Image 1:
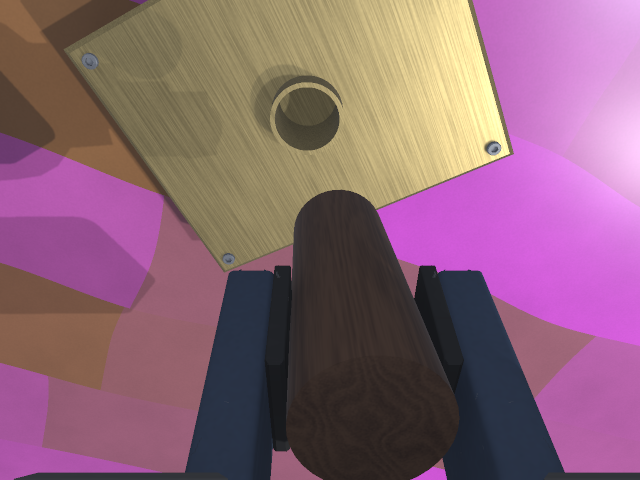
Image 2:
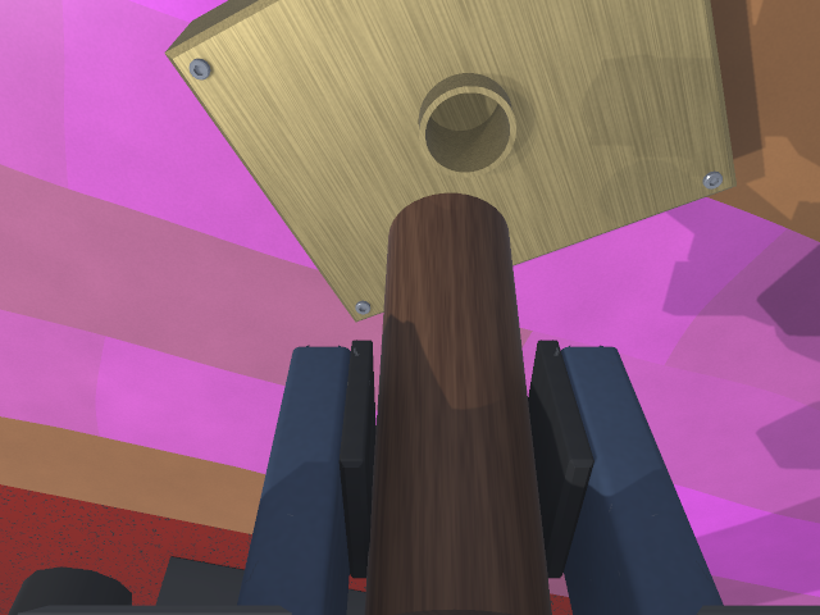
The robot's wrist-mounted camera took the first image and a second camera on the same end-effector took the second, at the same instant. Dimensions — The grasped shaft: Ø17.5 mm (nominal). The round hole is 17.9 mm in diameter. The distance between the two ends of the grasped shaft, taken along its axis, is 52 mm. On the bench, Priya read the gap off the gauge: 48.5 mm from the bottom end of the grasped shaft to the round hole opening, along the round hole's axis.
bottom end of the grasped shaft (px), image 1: (337, 231)
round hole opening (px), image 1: (307, 120)
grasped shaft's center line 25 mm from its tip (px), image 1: (348, 293)
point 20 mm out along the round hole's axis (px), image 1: (306, 147)
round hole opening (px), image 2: (467, 134)
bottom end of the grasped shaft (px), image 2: (448, 239)
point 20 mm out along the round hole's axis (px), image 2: (474, 181)
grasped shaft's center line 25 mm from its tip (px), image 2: (451, 384)
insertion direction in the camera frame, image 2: [0.01, -0.66, 0.75]
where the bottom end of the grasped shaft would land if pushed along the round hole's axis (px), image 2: (438, 104)
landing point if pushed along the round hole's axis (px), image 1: (330, 142)
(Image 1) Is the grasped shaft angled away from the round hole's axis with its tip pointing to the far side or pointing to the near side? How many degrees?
9.4° to the far side
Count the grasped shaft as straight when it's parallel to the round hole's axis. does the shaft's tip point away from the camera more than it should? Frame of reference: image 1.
yes
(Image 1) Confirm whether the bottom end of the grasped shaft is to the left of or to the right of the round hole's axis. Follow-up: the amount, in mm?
6.2 mm right
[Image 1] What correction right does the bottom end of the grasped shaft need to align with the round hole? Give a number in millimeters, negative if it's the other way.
-6.2
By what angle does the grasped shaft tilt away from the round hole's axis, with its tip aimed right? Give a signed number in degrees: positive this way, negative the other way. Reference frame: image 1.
-1.4
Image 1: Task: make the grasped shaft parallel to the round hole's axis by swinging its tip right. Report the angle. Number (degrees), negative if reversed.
1.4
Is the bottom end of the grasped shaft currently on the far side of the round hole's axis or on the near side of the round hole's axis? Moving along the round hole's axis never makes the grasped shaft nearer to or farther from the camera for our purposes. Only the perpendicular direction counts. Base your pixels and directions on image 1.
far side
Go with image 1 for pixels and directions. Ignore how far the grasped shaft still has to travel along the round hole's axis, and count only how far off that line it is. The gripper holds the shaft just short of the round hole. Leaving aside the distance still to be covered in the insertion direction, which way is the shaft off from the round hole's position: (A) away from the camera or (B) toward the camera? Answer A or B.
A
